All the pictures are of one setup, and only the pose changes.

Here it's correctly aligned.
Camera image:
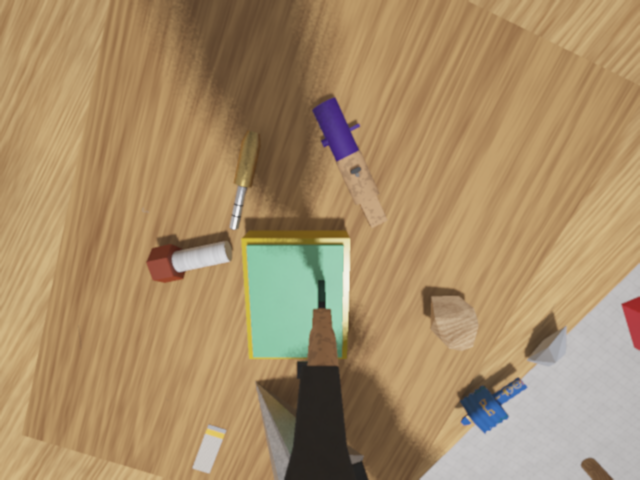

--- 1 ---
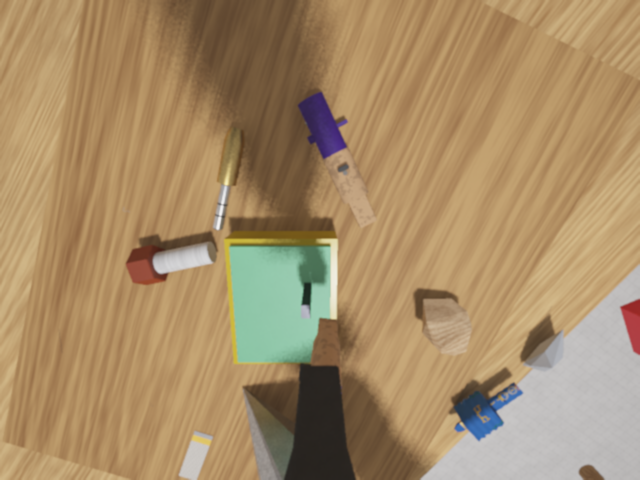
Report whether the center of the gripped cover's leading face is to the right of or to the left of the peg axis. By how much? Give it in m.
Right, 0.0109 m
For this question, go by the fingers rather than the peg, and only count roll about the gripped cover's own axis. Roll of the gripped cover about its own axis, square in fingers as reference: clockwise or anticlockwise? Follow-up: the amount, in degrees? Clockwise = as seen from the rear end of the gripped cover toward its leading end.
Clockwise, 5.3°
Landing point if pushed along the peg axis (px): [326, 324]
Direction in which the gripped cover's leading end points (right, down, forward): [0.04, -0.15, 0.99]

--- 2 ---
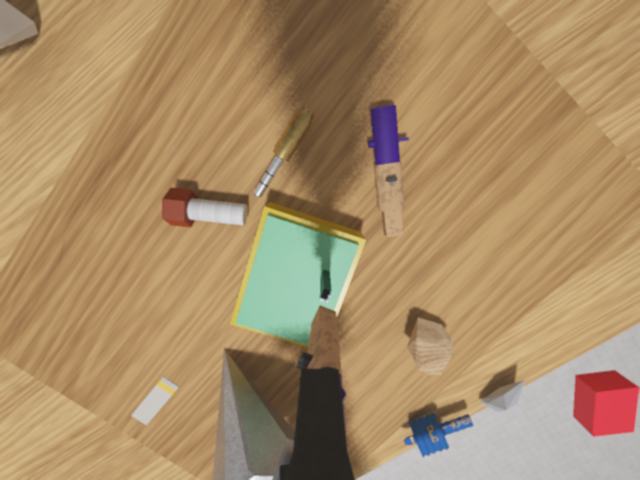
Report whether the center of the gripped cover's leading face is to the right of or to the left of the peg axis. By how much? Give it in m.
Left, 0.0014 m
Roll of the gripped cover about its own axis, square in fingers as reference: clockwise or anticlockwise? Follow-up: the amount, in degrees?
Clockwise, 22.8°
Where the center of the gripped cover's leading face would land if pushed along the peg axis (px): [323, 302]
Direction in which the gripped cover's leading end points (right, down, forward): [0.01, -0.24, 0.97]

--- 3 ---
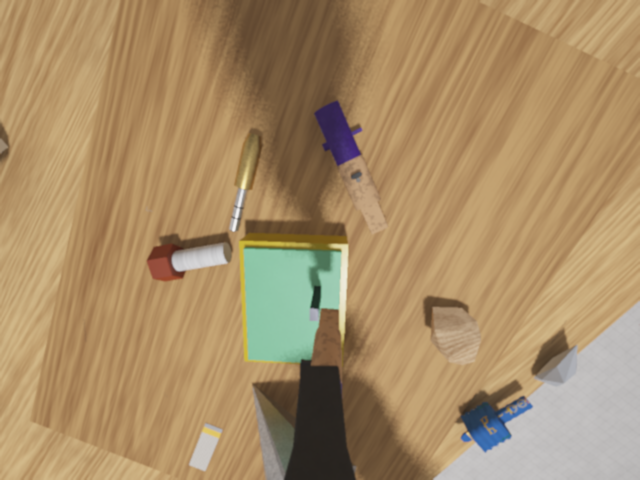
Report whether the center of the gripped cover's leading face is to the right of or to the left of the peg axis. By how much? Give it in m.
Right, 0.0079 m
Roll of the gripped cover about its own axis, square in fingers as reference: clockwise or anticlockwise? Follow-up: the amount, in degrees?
Clockwise, 3.1°
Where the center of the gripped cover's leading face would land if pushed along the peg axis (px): [329, 310]
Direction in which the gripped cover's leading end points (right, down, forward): [0.06, -0.25, 0.97]

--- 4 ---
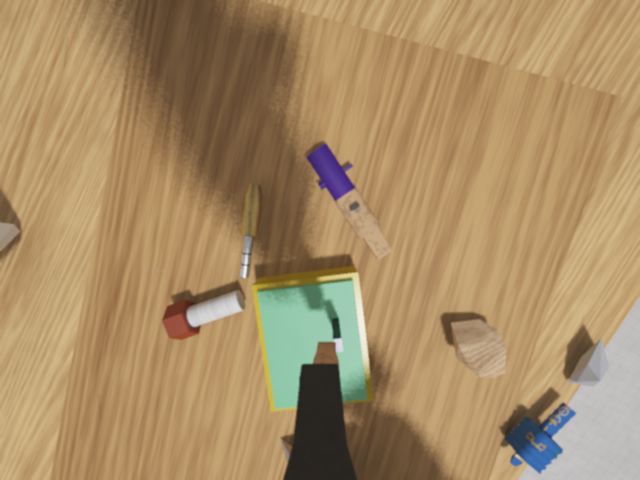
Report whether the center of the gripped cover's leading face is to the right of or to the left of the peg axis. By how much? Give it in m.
Left, 0.0059 m
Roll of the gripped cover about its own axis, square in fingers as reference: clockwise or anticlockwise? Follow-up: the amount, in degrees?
Anticlockwise, 0.4°
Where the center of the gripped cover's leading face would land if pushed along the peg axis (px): [326, 346]
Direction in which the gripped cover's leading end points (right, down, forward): [0.04, 0.05, 1.00]

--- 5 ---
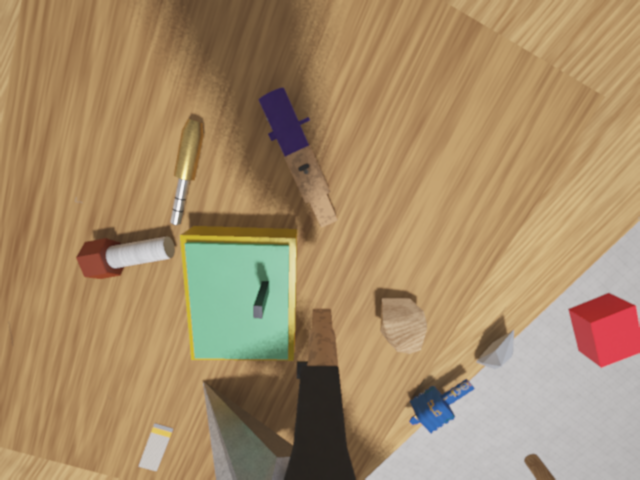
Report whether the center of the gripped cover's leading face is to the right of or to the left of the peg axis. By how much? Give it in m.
Right, 0.0321 m
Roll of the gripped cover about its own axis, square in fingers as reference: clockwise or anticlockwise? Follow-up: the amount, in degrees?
0.0°
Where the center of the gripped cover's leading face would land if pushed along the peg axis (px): [321, 313]
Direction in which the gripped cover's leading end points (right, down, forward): [0.00, -0.24, 0.97]

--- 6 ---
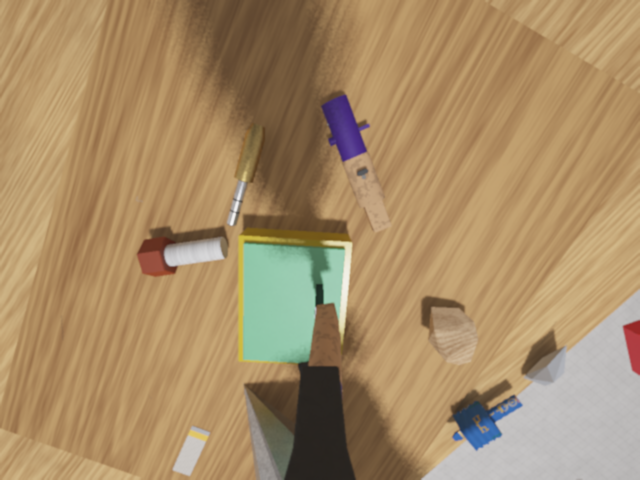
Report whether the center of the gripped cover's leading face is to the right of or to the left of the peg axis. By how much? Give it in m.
Right, 0.0042 m
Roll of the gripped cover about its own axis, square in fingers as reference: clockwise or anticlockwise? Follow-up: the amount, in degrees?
Anticlockwise, 13.3°
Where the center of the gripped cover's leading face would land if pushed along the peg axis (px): [327, 309]
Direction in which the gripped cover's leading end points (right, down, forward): [0.05, -0.28, 0.96]

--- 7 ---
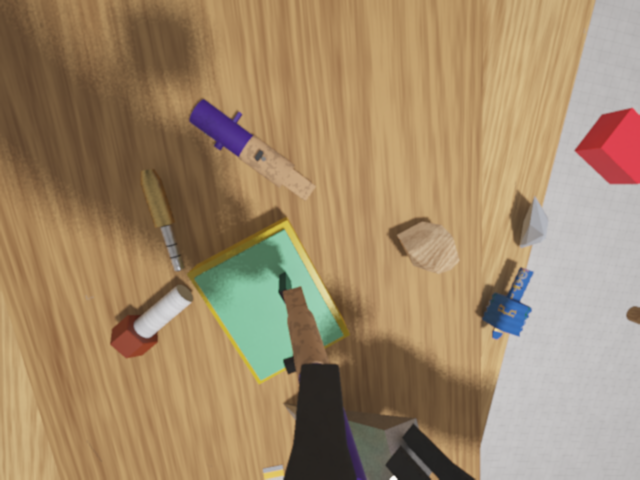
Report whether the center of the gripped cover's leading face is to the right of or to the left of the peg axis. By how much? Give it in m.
Right, 0.0046 m
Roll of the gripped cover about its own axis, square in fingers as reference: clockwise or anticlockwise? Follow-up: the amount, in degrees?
Anticlockwise, 15.5°
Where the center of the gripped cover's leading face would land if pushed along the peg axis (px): [294, 292]
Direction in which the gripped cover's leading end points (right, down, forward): [-0.22, -0.41, 0.89]
